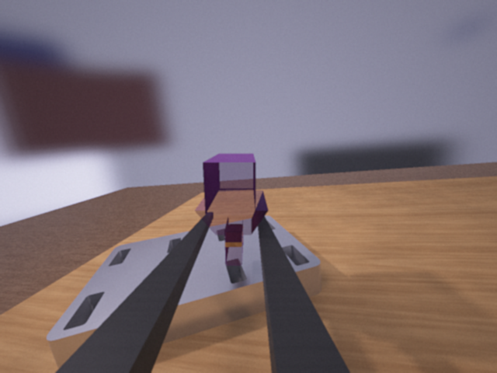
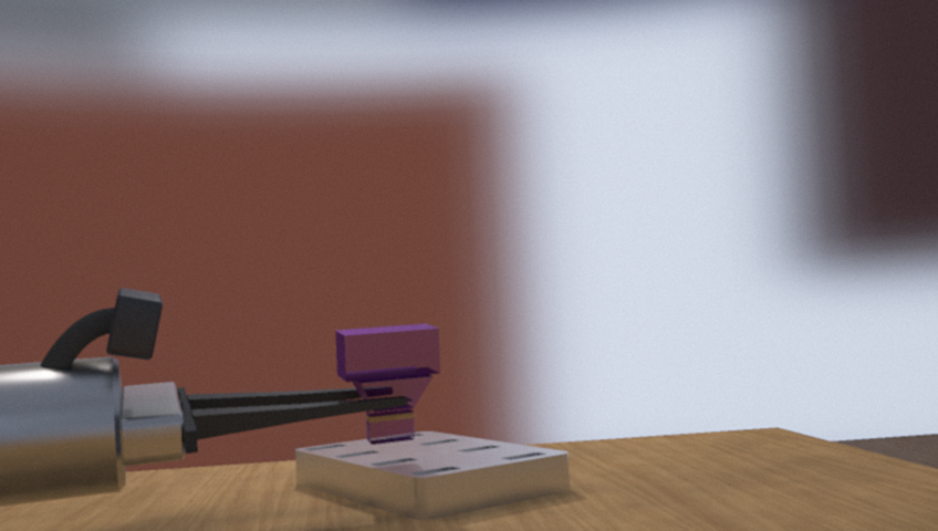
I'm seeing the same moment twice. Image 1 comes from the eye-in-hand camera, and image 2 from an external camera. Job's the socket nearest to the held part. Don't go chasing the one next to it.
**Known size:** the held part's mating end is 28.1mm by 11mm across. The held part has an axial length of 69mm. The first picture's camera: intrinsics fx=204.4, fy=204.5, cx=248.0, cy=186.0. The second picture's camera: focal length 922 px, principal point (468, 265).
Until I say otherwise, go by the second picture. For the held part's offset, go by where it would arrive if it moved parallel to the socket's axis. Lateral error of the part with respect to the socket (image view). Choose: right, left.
Left

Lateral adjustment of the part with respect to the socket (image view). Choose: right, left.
Right

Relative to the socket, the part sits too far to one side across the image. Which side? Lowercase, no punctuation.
left

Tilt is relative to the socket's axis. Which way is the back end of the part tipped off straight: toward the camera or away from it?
The back end is tipped toward the camera.

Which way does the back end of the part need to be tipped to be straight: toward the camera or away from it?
The back end needs to be tipped away from the camera.

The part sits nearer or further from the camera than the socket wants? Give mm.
Nearer, 2.2 mm.
